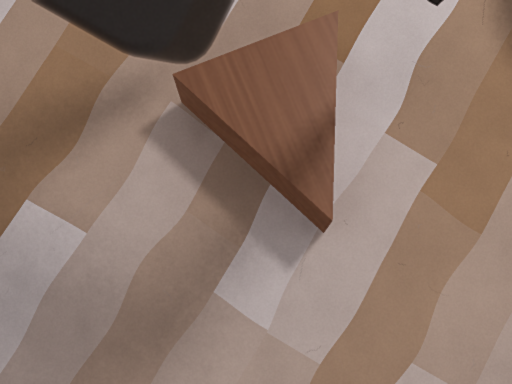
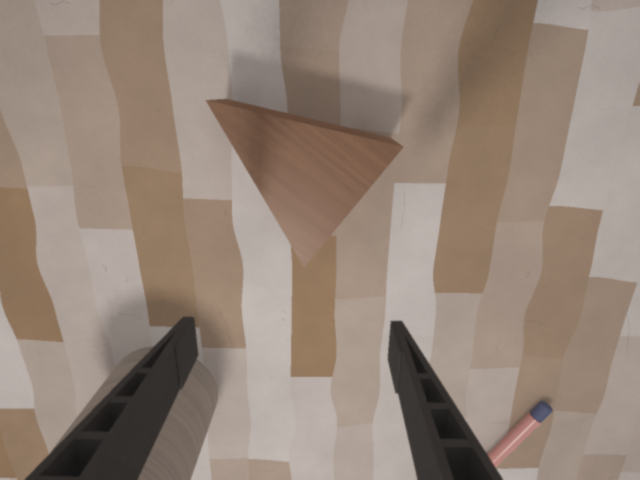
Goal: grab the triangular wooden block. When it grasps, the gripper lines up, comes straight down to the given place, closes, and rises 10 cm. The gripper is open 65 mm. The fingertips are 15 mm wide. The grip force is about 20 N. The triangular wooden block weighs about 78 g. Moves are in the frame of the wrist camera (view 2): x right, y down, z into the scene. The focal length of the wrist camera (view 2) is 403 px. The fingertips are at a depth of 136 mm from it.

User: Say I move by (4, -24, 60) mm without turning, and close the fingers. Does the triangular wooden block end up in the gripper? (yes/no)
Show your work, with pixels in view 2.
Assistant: Open fingertips: (243, 257) and (376, 260)
Their height above the table: 48 mm
Way in: clear.
Between the pads: nothing. They close 8 mm short of it.
Answer: no
